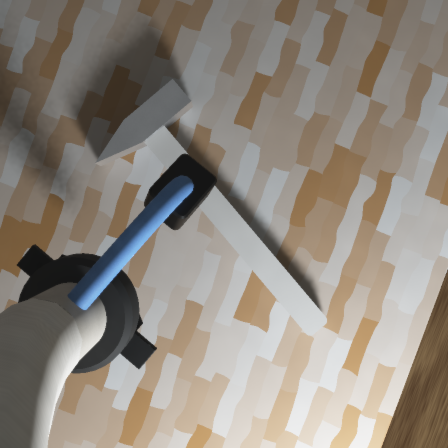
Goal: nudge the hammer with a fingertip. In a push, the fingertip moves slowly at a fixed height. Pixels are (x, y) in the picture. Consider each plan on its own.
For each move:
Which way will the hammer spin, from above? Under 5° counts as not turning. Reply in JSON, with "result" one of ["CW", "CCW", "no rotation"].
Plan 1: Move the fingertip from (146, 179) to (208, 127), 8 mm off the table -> {"result": "CCW"}
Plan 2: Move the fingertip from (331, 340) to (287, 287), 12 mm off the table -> {"result": "no rotation"}
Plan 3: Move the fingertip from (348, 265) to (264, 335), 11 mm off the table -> {"result": "CW"}
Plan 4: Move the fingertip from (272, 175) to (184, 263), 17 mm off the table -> {"result": "CW"}
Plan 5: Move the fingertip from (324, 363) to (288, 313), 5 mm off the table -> {"result": "no rotation"}
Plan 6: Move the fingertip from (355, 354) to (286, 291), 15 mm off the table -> {"result": "no rotation"}
